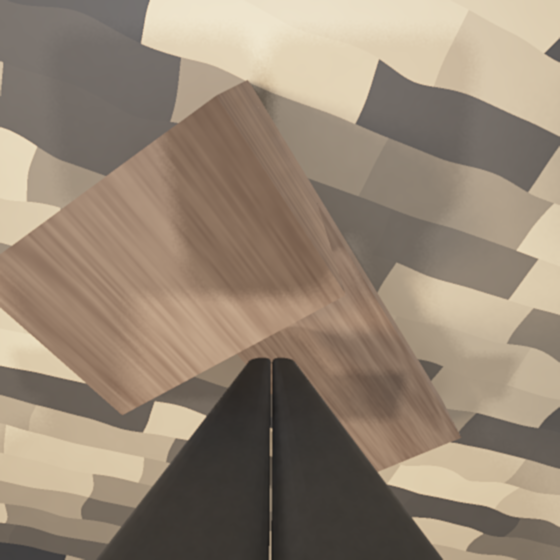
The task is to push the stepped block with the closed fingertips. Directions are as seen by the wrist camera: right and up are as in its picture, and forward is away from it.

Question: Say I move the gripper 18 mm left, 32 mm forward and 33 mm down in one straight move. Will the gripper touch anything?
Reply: No
